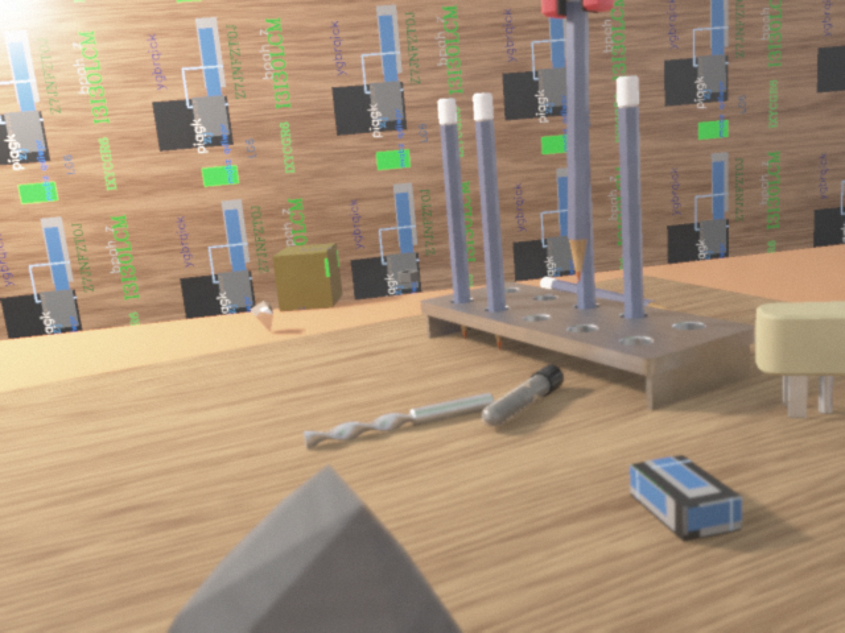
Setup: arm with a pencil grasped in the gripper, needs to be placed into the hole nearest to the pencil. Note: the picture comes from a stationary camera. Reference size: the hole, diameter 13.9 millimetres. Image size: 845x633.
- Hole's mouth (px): (582, 328)
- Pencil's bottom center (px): (578, 282)
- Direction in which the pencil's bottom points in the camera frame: [0.05, 0.97, 0.25]
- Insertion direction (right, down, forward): [0.09, 0.97, 0.22]
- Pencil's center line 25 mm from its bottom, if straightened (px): (576, 229)
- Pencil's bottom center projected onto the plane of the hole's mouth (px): (580, 328)

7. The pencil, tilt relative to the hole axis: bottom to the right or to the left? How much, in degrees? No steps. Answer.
2° left

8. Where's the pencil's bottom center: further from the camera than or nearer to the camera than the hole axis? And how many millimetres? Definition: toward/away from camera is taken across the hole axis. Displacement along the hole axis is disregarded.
Unclear from this view: somewhere between 7 mm nearer and 4 mm further. I'd look again from closer, or from another side.

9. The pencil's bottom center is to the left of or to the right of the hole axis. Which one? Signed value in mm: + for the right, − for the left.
-1
